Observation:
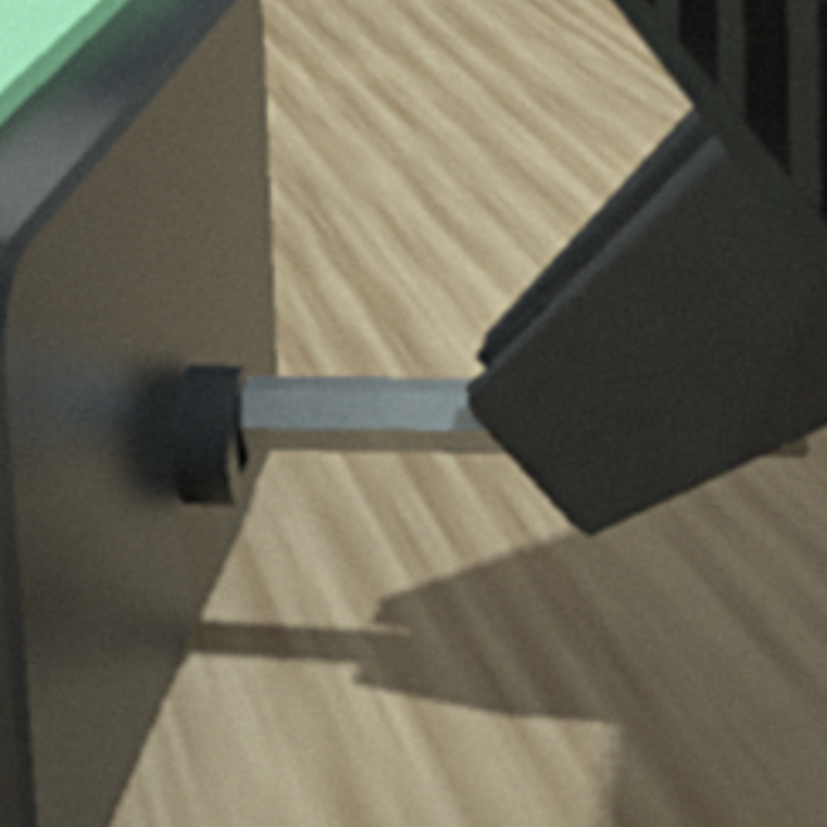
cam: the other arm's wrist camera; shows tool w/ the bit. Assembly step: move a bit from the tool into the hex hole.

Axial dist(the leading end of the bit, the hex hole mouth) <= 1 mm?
Yes
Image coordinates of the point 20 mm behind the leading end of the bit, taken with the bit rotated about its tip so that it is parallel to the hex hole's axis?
(445, 422)
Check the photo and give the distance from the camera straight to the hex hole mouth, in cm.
23.6 cm
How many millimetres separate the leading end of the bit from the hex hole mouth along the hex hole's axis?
0 mm
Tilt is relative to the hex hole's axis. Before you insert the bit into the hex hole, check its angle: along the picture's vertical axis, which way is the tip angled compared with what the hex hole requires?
Down
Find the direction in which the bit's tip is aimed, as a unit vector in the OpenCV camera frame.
[-0.97, 0.02, 0.23]
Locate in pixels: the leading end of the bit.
(244, 413)
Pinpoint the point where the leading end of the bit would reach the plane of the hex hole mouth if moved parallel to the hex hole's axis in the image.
(242, 413)
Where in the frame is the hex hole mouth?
(243, 436)
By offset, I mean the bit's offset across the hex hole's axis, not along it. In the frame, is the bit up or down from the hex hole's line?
It's up from the line in the frame.
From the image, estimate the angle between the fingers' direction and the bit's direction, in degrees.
39°
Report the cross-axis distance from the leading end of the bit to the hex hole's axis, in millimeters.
3 mm
